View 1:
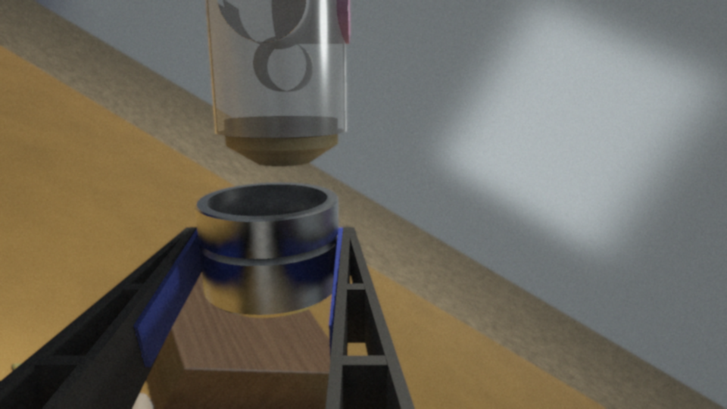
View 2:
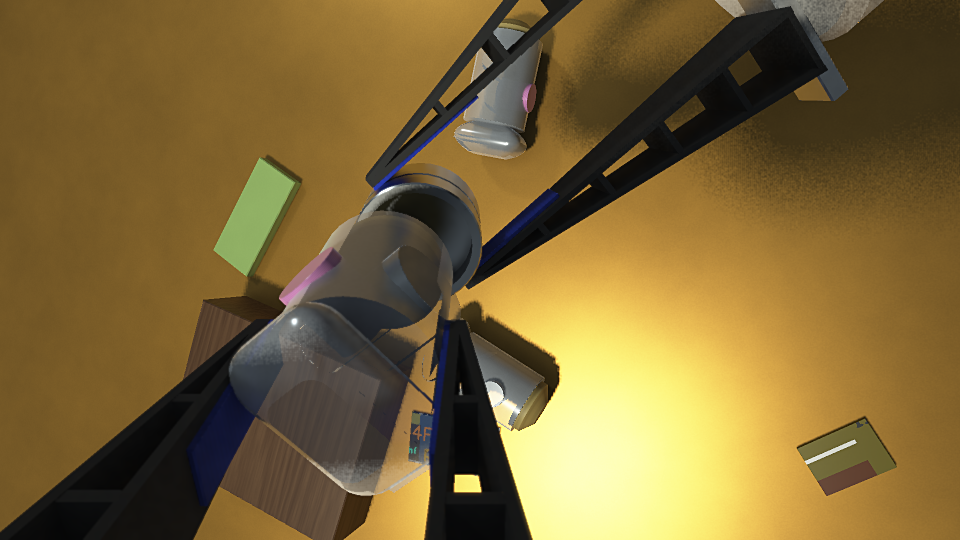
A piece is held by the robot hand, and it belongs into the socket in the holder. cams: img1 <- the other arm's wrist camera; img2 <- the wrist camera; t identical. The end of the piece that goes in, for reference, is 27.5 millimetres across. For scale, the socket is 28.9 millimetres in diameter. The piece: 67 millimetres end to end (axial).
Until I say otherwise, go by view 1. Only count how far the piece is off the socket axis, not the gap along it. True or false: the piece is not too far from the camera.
False
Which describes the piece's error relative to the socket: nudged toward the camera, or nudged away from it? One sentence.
It's nudged away from the camera.
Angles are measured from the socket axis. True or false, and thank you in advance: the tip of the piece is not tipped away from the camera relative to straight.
True
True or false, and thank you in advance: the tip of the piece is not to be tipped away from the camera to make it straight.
False
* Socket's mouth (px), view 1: (268, 198)
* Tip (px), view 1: (283, 162)
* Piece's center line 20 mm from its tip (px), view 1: (280, 80)
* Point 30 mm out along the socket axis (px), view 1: (261, 71)
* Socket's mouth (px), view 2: (417, 246)
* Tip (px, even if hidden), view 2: (391, 260)
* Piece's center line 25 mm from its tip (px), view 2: (375, 306)
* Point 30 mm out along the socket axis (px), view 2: (408, 294)
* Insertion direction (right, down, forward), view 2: [-0.03, -0.39, 0.92]
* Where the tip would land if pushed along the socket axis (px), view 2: (394, 249)
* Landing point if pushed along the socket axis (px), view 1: (285, 192)
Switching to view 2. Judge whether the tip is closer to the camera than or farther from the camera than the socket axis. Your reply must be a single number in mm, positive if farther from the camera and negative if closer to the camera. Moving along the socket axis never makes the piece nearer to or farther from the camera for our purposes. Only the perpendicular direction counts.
2.4
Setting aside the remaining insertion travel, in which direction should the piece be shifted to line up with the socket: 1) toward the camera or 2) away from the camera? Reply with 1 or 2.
1
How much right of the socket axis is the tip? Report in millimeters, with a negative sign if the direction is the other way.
-5.6
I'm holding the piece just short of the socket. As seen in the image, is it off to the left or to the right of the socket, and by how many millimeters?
To the left, 5.6 mm
